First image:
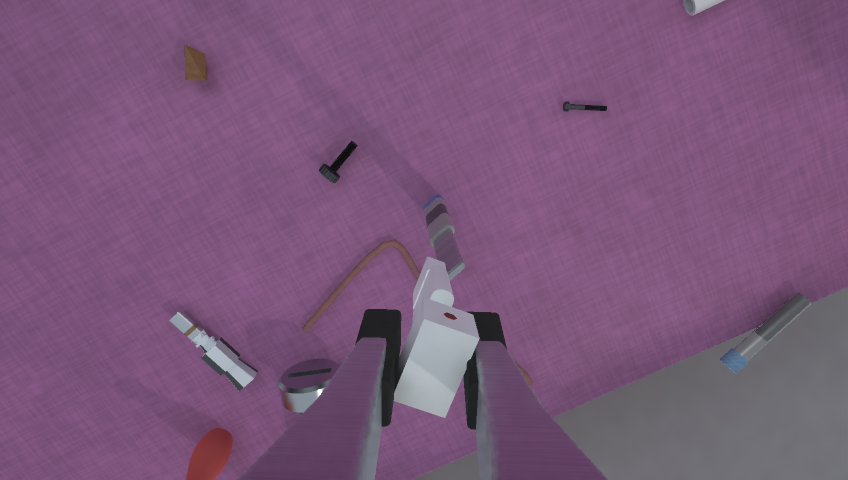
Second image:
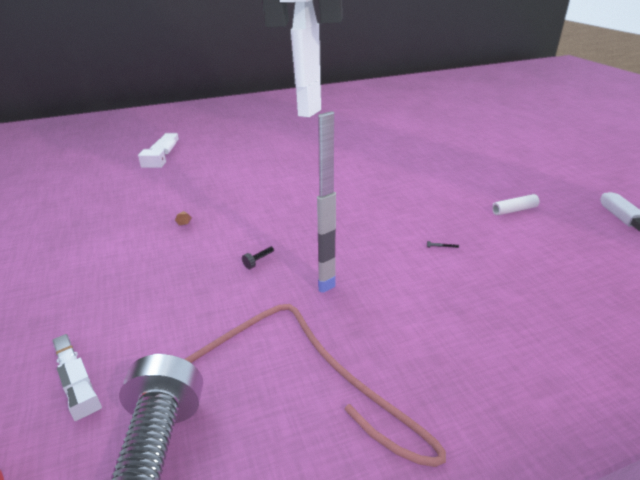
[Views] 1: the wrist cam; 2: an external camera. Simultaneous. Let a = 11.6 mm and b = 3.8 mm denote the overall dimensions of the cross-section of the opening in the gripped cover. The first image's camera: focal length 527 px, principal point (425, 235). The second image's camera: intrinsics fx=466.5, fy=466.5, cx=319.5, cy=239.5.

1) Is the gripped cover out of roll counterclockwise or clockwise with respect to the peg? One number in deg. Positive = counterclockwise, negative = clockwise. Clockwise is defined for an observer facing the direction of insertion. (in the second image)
27
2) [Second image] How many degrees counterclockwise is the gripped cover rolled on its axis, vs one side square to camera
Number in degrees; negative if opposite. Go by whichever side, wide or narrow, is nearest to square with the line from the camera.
-28
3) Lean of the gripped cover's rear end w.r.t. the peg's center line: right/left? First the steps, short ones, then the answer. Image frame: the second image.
Leading end at (309, 112)
50 mm back along its center line: (304, 11)
If it were straight, that would be at (307, 12)
The difference has a component of 3.0 px left
At about 2.04 px/mm, that's 3.0 / 2.04 = 1.5 mm
Its rear end leans asin(1.5 / 50) = 2° that way, so its leading end points right
=> Left
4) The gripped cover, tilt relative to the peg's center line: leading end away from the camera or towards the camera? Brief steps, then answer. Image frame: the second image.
If it were straight, the gripped cover would be seen about 71° from end-on
It's seen about 73° from end-on
Its rear end leans 73 - 71 = 2° away from the camera, so its leading end points towards the camera
=> Towards
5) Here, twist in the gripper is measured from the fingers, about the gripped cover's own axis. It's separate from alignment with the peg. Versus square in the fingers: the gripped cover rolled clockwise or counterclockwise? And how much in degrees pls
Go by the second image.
Clockwise, 20 degrees
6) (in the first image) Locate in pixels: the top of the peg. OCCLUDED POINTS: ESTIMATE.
(453, 273)
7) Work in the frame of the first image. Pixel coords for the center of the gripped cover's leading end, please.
(429, 277)
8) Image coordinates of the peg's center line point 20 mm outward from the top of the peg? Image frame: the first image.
(459, 293)
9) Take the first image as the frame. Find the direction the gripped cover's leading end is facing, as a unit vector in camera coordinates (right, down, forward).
[-0.01, -0.23, 0.97]
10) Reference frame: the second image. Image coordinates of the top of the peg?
(326, 113)
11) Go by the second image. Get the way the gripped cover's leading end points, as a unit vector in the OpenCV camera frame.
[0.04, 0.85, 0.53]
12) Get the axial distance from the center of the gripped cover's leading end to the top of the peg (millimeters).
0.4 mm
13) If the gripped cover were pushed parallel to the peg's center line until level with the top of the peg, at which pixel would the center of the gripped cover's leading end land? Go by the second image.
(309, 113)
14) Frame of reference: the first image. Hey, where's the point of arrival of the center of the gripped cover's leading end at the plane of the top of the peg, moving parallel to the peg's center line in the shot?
(429, 277)
